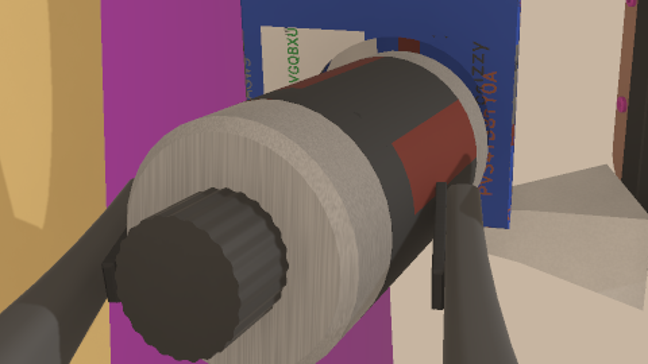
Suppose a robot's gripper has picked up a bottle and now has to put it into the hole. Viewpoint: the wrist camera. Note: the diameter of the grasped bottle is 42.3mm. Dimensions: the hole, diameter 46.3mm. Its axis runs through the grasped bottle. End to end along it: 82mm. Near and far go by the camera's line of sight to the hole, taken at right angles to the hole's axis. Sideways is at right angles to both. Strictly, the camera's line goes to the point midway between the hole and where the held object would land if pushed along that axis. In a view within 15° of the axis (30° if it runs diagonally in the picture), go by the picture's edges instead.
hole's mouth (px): [397, 125]
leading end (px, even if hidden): [405, 136]
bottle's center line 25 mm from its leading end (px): [359, 167]
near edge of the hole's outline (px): [431, 45]
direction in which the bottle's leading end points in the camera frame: [0.34, -0.12, 0.93]
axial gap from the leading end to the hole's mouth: 7 mm
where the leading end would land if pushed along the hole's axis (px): [410, 124]
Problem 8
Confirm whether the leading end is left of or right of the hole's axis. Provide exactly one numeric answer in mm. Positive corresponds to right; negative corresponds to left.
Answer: 3
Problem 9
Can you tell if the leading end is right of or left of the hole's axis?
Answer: right
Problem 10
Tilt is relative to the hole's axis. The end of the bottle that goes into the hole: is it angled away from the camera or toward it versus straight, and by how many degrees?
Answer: Away from the camera, 3.1°
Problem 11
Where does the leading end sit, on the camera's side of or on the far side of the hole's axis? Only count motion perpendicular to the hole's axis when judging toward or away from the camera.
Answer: camera's side
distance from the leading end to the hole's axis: 3 mm
